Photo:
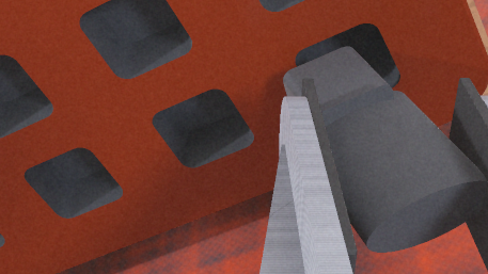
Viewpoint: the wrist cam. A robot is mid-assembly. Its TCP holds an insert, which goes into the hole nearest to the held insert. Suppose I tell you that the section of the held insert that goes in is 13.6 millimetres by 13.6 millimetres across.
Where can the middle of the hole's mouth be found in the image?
[348, 69]
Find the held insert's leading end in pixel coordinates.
[323, 88]
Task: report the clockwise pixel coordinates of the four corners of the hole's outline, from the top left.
[290, 54], [373, 18], [404, 83], [324, 115]
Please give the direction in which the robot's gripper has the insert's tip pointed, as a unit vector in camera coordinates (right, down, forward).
[-0.28, -0.53, 0.80]
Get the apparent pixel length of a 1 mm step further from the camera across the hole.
4.5
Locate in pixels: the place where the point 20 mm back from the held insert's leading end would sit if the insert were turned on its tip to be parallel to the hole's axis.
[338, 163]
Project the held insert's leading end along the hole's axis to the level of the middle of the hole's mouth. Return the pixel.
[321, 78]
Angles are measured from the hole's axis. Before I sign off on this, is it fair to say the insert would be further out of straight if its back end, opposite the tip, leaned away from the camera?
No
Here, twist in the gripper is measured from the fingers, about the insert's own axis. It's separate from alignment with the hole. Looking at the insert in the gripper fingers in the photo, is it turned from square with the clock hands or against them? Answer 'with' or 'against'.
against
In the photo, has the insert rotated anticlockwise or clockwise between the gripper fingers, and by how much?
It has rotated 17° anticlockwise between the fingers.
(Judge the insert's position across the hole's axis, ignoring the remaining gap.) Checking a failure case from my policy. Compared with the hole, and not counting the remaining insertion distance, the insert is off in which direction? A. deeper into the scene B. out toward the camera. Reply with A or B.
A
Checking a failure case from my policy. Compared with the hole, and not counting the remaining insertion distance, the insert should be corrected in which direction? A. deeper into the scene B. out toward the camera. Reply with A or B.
B
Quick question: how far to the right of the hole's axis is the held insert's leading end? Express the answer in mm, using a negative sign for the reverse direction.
-4.9
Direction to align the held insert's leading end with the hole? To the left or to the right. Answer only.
Right
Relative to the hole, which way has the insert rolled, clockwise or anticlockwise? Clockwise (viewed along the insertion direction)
Clockwise
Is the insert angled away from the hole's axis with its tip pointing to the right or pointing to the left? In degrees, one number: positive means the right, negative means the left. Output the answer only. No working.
-17
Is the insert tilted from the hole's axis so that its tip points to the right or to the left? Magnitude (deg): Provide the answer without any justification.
17° left
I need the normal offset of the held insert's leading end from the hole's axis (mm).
5.0
